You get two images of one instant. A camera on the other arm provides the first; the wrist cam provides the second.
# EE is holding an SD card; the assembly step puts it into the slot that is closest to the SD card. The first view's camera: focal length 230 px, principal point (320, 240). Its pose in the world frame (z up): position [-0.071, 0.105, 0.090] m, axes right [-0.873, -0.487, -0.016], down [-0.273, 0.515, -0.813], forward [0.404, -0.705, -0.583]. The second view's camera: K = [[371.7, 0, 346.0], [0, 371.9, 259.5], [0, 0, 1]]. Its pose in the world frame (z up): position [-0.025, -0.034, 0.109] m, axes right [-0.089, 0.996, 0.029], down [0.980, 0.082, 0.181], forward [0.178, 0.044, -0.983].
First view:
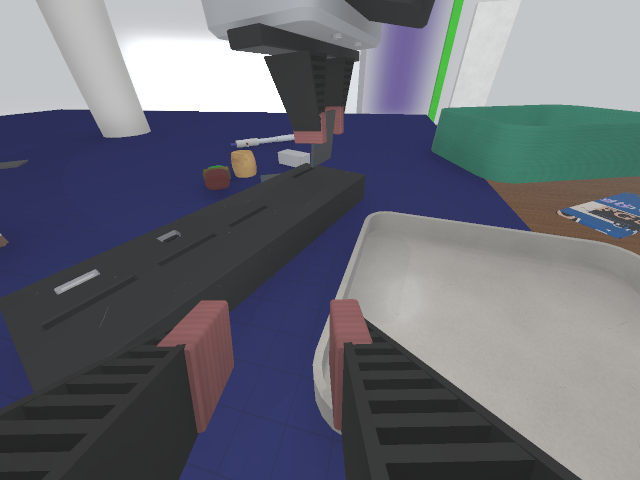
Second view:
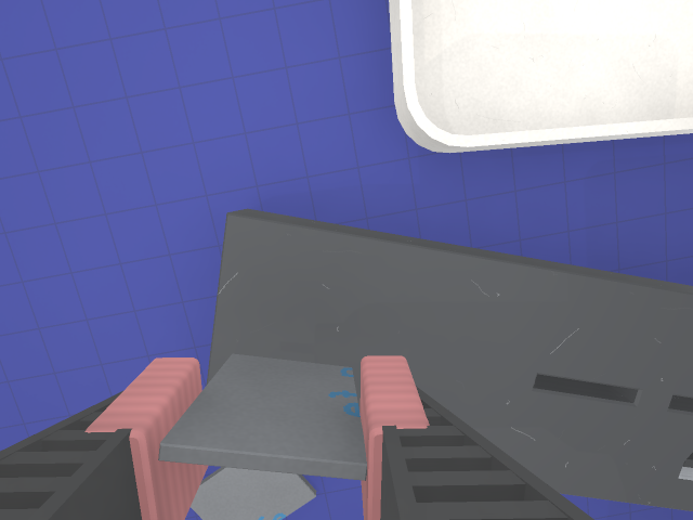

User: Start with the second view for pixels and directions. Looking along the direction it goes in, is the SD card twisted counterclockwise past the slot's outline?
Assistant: Yes.

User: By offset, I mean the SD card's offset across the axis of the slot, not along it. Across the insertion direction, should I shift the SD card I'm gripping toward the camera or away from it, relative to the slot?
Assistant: I should shift it away from the camera.

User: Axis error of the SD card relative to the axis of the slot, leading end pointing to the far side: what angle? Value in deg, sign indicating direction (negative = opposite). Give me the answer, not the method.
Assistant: +6

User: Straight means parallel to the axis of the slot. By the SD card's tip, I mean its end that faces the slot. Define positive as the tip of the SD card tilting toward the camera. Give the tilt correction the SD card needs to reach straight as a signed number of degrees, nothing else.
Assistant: 6

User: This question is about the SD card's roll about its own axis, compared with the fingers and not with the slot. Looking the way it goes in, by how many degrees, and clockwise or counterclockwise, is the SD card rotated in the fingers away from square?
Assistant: It's rotated 8° clockwise away from square.

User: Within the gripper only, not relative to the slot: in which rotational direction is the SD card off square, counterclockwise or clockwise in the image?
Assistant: Clockwise
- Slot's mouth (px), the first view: (303, 172)
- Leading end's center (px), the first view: (321, 162)
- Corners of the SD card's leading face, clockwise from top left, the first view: (310, 166), (328, 157), (330, 158), (313, 167)
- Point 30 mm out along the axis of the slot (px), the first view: (301, 129)
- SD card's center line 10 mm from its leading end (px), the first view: (322, 148)
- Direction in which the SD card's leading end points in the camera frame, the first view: [-0.08, 0.77, 0.63]
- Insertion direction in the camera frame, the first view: [0.02, 0.81, 0.58]
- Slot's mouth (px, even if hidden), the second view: (290, 408)
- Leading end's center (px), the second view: (292, 365)
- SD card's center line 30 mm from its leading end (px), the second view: (267, 453)
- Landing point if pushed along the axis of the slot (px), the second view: (297, 345)
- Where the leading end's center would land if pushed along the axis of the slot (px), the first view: (321, 175)
